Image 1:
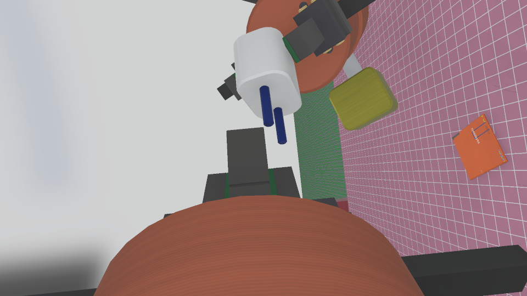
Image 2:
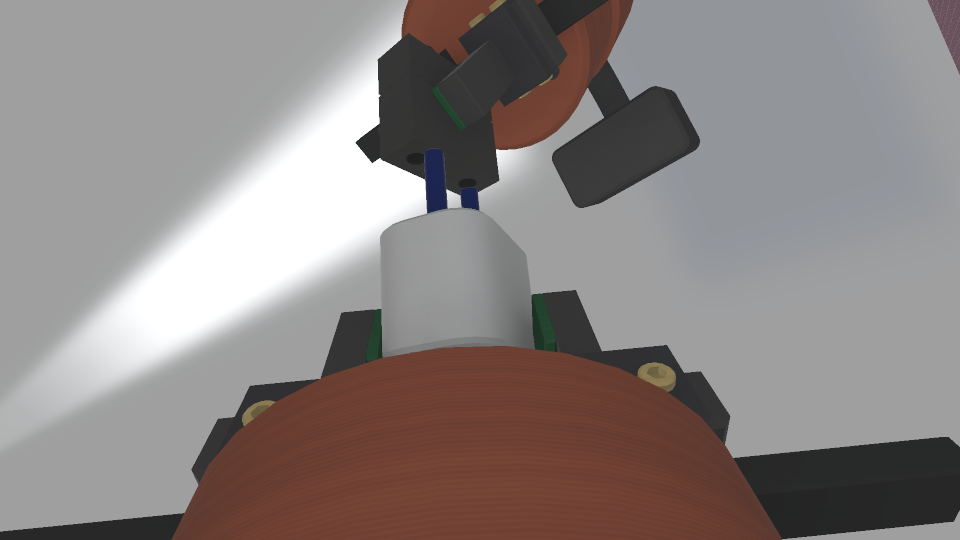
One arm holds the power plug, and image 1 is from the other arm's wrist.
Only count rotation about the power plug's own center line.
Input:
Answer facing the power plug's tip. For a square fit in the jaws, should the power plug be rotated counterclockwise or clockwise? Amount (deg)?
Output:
counterclockwise, 21 degrees
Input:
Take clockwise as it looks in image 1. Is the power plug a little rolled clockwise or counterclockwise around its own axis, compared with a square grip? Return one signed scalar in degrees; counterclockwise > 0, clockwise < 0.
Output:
-21
